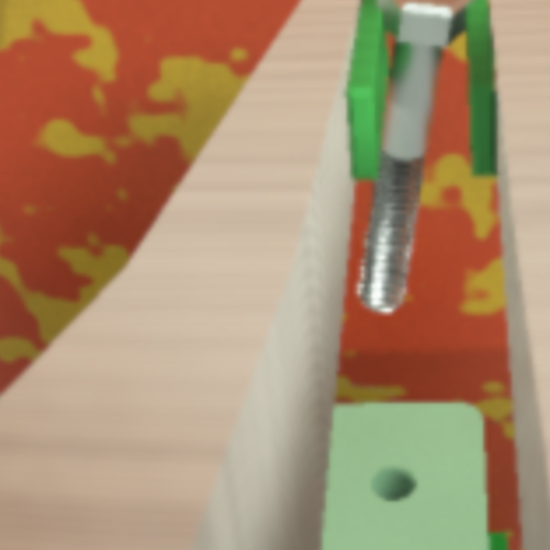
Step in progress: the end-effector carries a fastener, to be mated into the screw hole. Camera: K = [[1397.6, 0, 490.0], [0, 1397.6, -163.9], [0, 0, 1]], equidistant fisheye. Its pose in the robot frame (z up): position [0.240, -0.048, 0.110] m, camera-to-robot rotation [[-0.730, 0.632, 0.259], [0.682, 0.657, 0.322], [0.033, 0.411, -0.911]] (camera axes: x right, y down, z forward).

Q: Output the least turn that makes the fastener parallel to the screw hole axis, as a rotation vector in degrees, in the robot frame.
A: [0, 0, 10]
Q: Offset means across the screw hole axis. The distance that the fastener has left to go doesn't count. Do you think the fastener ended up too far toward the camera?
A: No
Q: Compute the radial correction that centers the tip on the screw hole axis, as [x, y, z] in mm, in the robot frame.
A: [-0.1, 0.0, 4.9]
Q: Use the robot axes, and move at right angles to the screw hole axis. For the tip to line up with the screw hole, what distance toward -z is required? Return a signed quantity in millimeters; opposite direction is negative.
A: -4.9
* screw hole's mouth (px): (393, 483)
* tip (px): (380, 296)
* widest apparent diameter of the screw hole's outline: 46 px
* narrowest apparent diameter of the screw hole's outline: 34 px
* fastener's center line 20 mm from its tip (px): (408, 113)
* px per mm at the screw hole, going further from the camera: 8.1
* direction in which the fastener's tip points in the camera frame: [-0.15, 0.90, 0.40]
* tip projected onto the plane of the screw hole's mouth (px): (393, 444)
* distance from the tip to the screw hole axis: 4.9 mm
